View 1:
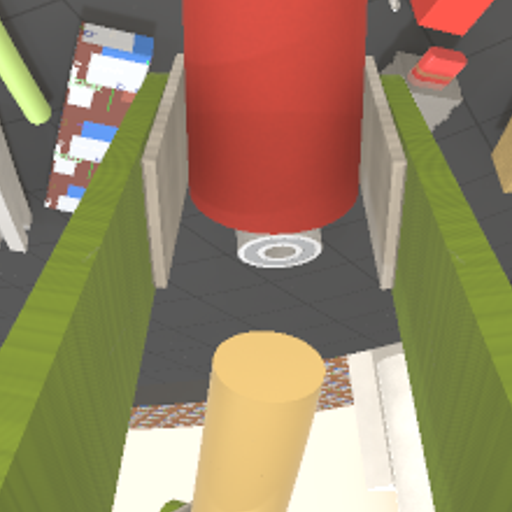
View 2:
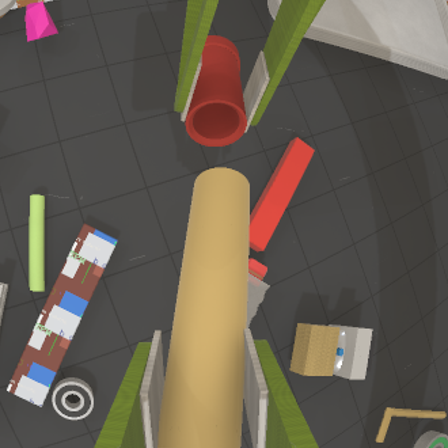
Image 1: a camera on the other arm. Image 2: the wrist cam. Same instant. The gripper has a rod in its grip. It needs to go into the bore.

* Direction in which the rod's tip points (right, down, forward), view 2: [0.08, -0.65, 0.75]
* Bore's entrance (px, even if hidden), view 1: [273, 186]
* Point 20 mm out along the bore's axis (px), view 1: [273, 267]
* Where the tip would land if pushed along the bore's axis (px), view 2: [217, 117]
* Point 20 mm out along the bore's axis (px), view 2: [218, 153]
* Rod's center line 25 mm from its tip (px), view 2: [217, 236]
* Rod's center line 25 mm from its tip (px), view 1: [255, 433]
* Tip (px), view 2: [222, 188]
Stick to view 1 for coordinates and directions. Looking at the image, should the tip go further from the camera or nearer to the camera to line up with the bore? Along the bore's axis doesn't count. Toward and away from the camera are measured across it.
Further
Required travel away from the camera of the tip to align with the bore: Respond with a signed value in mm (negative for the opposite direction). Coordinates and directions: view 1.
5
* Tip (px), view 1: [269, 365]
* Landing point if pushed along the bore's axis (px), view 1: [269, 200]
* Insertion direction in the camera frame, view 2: [-0.03, -0.71, 0.71]
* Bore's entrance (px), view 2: [216, 124]
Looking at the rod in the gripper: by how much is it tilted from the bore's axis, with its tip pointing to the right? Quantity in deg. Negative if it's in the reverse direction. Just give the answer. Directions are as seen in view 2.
6
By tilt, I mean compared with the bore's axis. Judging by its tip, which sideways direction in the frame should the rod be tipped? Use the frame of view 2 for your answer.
Left
